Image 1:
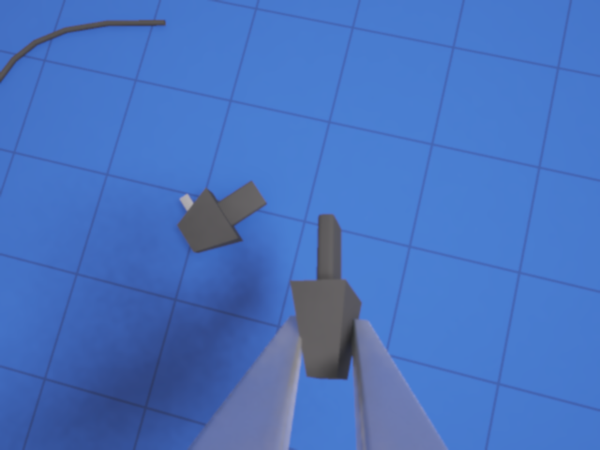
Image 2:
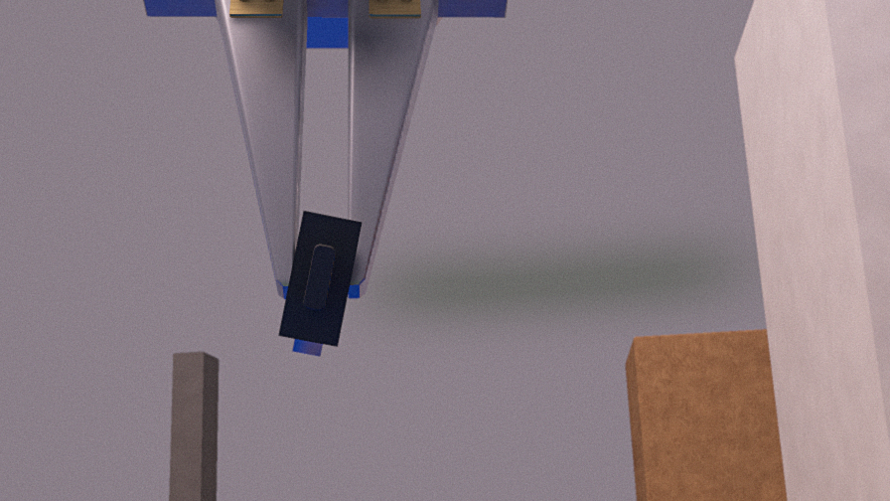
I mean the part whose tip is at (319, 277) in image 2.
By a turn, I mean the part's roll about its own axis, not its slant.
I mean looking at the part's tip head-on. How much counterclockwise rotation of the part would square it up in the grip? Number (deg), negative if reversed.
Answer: 12

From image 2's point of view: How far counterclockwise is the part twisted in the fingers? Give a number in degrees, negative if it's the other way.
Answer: -12

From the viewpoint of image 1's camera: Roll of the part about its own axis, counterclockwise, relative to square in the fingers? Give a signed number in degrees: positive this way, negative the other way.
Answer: 12
